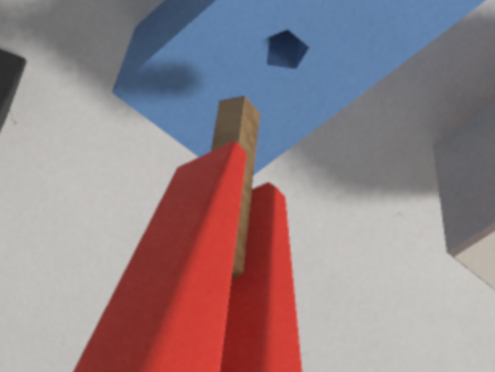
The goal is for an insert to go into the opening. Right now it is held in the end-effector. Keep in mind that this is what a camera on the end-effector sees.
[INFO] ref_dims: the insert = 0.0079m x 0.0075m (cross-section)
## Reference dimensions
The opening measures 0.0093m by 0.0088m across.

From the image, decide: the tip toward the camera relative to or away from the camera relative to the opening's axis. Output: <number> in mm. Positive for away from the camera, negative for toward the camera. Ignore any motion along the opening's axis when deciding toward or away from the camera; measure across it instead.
8.1
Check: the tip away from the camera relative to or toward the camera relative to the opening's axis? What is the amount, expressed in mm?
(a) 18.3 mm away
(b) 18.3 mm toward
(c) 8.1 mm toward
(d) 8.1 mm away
d
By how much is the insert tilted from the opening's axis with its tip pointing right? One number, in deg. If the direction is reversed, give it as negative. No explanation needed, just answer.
-1
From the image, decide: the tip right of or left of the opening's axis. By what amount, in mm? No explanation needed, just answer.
7.1 mm left
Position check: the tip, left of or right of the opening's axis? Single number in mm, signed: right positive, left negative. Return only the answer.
-7.1
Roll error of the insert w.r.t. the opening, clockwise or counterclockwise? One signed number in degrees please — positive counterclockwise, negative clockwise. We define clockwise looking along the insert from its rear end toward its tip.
-13
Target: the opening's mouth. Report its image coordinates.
[284, 50]
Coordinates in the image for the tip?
[237, 111]
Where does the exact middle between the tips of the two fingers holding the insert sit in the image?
[232, 177]
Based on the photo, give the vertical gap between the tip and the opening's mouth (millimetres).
9.5
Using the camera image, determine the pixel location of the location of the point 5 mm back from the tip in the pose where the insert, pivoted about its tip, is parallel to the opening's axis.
[234, 130]
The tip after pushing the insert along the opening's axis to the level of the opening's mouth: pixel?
[242, 79]
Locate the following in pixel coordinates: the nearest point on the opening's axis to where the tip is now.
[280, 81]
